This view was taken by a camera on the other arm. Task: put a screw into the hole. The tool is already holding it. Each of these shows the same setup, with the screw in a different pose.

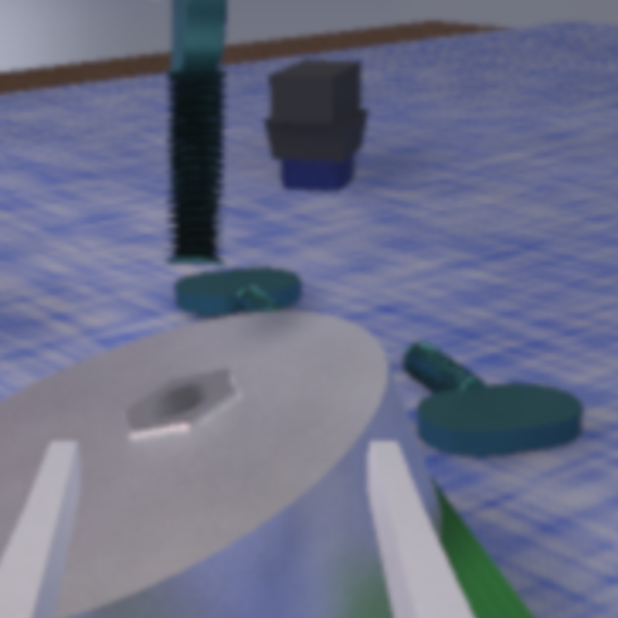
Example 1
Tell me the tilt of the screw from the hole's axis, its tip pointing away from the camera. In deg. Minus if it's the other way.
-17
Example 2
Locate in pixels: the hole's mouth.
[179, 400]

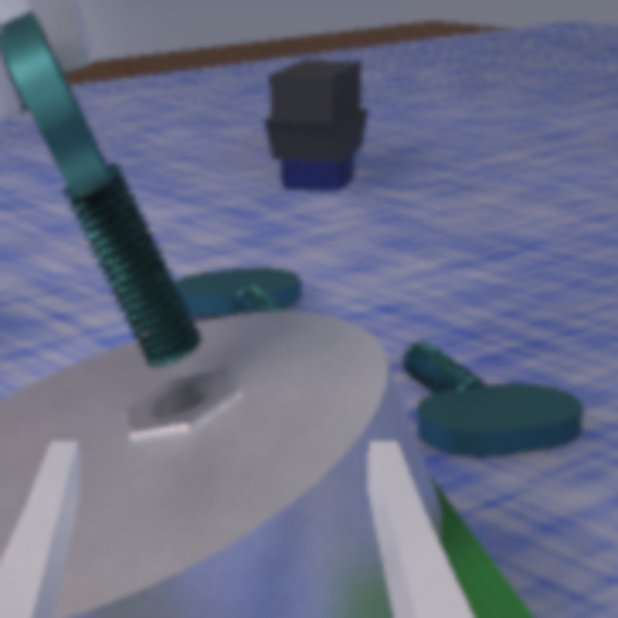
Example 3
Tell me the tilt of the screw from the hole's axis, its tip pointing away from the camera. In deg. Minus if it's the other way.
-1
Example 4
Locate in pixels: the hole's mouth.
[179, 400]

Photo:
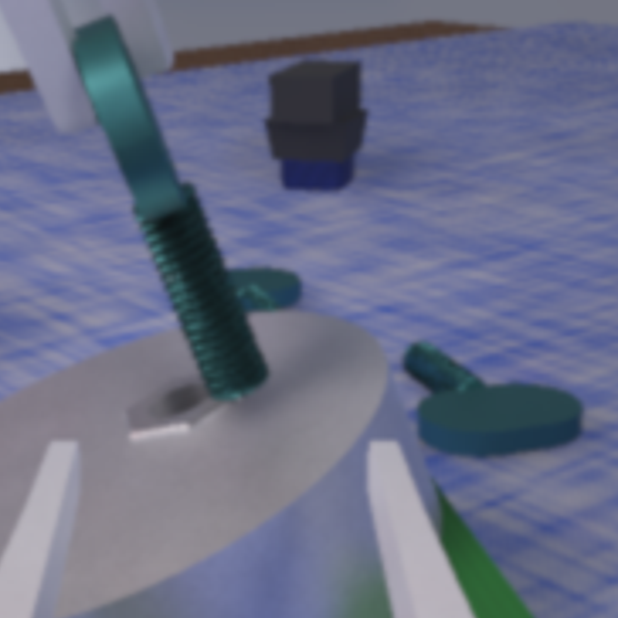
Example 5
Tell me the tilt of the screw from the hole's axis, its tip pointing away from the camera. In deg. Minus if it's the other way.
0
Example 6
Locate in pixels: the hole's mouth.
[179, 400]

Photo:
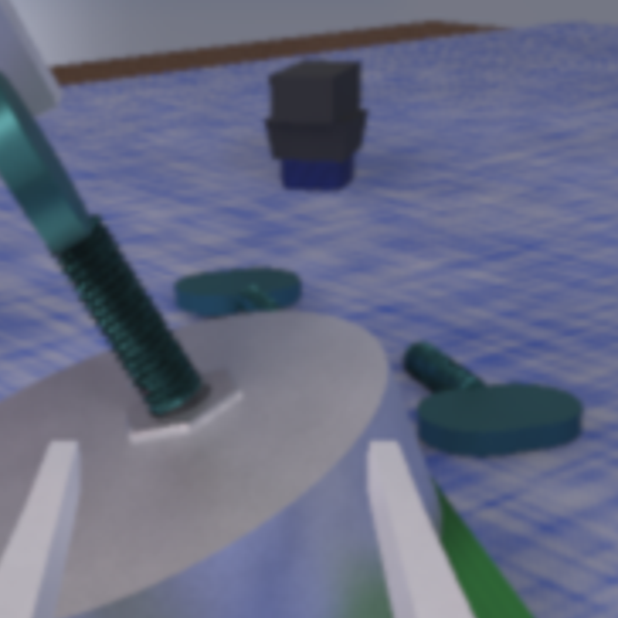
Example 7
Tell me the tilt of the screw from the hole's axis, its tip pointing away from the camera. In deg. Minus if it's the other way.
-2
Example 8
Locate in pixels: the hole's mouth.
[179, 400]

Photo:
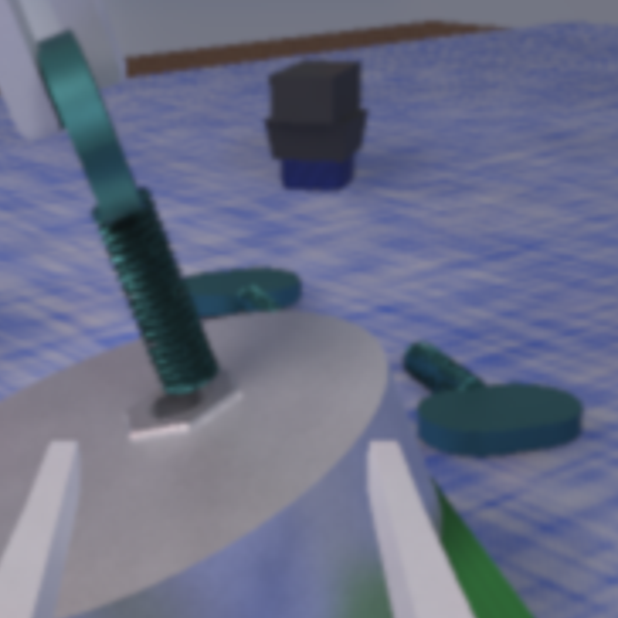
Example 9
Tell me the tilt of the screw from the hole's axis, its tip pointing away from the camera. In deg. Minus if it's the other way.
0
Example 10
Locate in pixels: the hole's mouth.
[179, 400]

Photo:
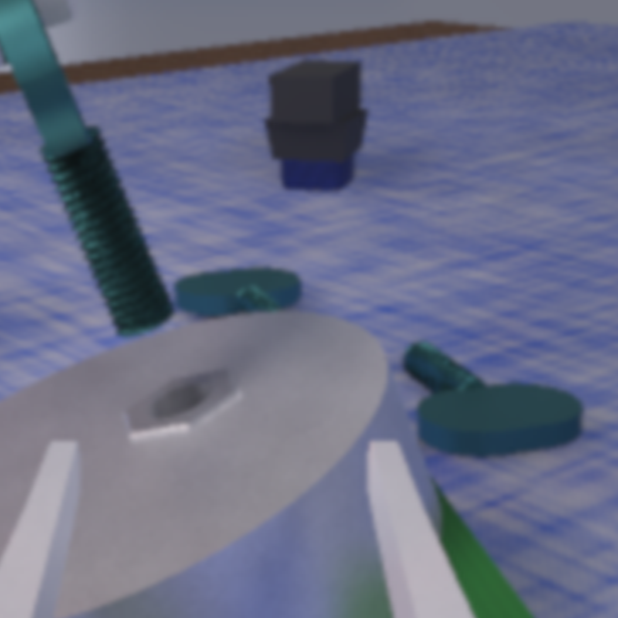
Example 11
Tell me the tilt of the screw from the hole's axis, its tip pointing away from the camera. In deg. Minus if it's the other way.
0
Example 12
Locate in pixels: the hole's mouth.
[179, 400]
